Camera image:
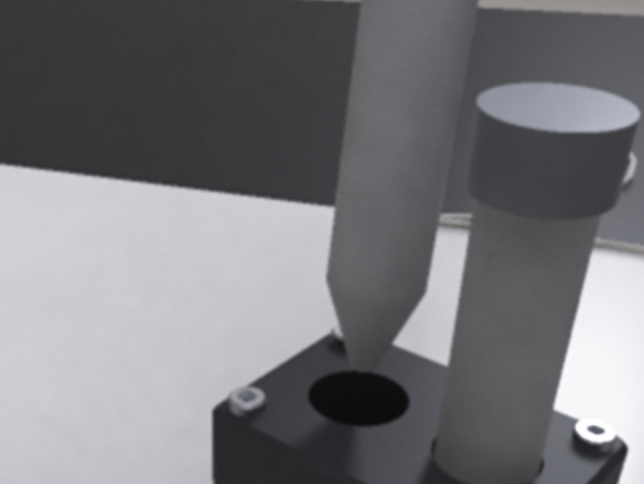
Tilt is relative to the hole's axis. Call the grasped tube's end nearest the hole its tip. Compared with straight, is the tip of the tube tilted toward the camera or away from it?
The tip is tilted 9° toward the camera.
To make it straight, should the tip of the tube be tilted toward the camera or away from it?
The tip should be tilted 9° away from the camera.
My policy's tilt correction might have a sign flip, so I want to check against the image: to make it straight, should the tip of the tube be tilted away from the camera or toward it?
The tip should be tilted away from the camera.
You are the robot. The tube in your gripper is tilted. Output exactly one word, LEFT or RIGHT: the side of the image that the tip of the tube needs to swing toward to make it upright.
RIGHT
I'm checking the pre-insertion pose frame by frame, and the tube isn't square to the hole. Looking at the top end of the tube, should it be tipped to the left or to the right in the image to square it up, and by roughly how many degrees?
To the left, about 3°
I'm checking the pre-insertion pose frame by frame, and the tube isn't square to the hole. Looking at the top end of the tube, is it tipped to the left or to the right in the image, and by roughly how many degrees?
To the right, about 3°
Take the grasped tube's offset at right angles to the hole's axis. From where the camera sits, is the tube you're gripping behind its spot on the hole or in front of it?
Behind
